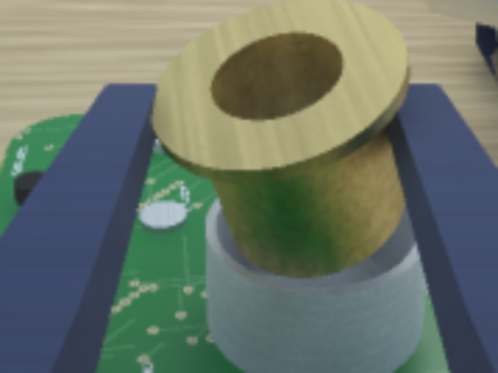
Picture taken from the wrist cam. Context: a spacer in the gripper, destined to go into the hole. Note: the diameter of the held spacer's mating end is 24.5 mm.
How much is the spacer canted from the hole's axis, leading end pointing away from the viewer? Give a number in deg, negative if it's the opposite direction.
+14
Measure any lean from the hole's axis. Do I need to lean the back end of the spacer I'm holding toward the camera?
No.
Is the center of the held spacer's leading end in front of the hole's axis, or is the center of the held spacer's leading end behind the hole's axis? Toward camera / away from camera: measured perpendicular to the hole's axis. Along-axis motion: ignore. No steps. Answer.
In front
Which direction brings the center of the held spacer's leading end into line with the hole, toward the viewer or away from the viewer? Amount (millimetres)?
2.0 mm away
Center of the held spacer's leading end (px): [316, 203]
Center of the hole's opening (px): [315, 222]
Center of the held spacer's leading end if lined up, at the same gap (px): [315, 195]
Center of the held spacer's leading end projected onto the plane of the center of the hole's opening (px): [315, 230]
